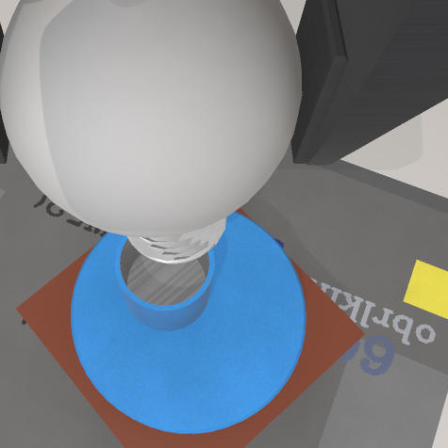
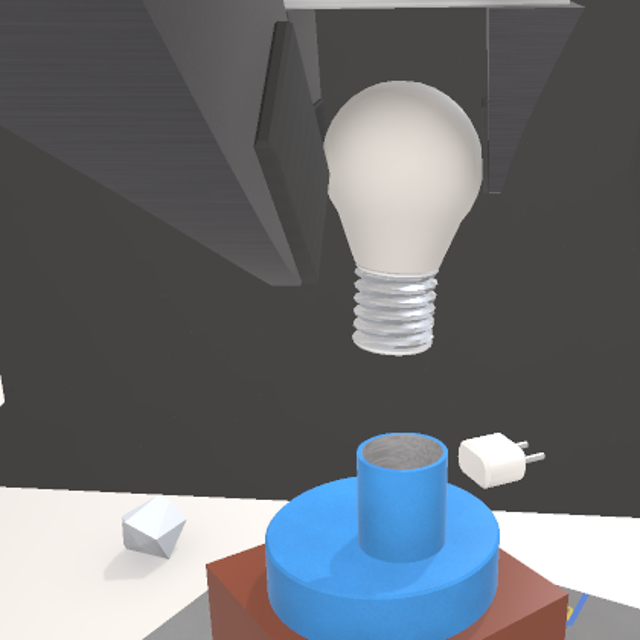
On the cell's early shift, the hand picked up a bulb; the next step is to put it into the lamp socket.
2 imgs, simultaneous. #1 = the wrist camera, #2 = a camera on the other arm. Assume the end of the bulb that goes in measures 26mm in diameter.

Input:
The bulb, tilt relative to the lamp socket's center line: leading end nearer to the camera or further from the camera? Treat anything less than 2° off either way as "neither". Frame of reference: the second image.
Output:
neither
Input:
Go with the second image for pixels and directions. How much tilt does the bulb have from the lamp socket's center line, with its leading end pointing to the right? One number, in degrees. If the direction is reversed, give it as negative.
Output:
-3
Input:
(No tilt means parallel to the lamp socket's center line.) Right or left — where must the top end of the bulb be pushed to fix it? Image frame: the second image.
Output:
It must be pushed to the left.
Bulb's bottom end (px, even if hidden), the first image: [173, 216]
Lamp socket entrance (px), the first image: [164, 261]
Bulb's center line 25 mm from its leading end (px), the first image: [165, 172]
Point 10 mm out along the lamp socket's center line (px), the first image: [163, 251]
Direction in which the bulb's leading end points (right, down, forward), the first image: [0.11, 0.35, 0.93]
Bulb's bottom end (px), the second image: [392, 342]
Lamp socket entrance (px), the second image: [402, 451]
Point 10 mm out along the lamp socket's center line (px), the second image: [402, 423]
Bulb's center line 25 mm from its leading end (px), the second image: [397, 265]
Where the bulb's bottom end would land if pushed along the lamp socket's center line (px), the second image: [392, 451]
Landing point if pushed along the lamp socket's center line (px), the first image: [175, 260]
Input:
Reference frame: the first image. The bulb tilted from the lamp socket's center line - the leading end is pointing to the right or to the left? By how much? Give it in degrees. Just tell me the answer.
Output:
3° right
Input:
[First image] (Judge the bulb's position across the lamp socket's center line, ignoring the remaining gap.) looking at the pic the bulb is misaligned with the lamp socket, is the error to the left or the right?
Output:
to the right
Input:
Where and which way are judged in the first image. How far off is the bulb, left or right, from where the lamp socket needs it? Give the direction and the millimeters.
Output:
3.3 mm right
